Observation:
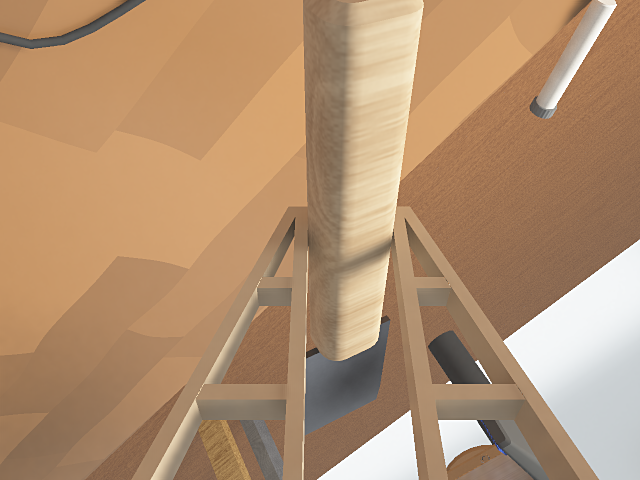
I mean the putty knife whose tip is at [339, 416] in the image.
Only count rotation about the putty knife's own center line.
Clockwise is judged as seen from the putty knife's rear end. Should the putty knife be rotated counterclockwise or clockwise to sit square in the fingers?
clockwise
